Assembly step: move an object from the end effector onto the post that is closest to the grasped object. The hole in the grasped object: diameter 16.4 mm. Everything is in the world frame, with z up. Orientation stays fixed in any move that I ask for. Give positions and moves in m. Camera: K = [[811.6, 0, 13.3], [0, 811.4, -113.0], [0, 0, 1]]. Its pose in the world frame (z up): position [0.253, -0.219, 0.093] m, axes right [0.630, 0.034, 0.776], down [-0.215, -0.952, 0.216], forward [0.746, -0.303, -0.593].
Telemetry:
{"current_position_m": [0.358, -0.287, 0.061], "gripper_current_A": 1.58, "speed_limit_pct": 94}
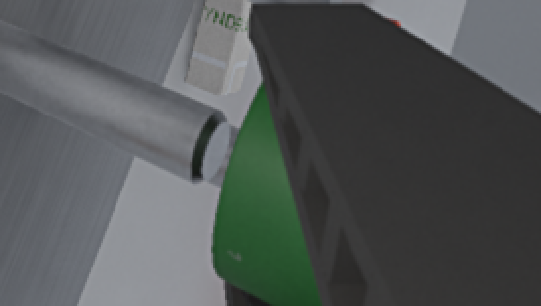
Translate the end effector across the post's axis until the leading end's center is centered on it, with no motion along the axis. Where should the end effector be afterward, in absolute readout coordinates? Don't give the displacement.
[0.360, -0.290, 0.061]
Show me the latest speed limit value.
94%
